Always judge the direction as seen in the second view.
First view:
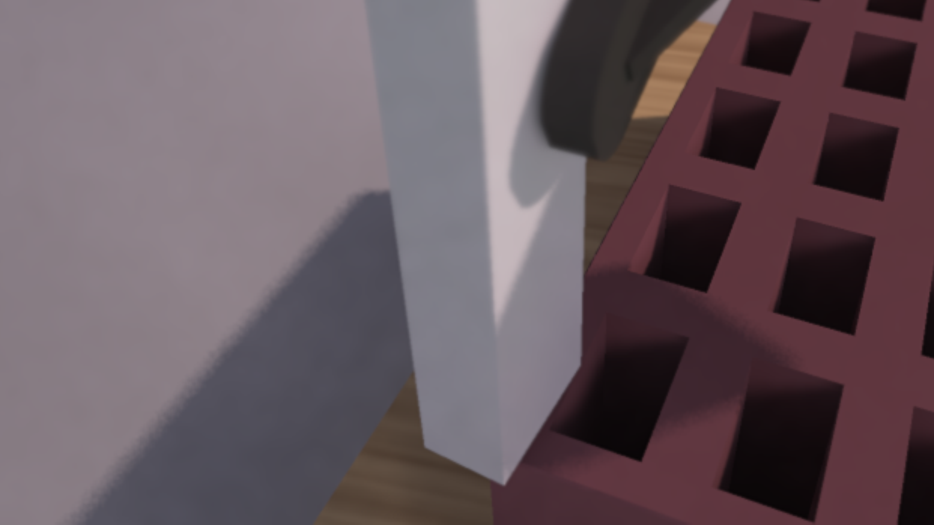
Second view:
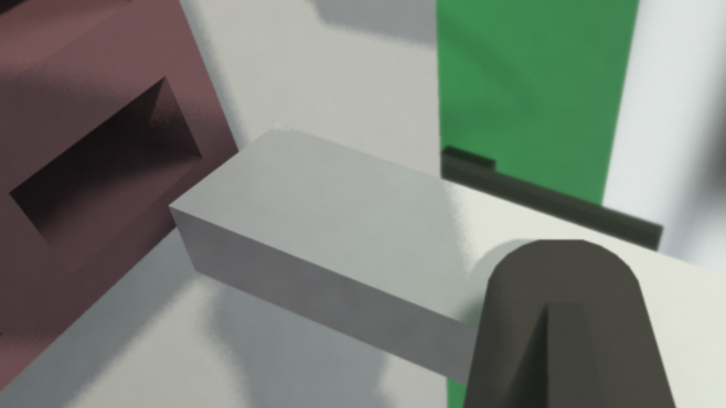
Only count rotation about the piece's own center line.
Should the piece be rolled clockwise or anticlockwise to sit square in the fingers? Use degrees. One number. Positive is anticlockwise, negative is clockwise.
5
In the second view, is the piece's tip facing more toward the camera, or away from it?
away
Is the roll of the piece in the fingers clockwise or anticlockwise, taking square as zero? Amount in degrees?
5 degrees clockwise
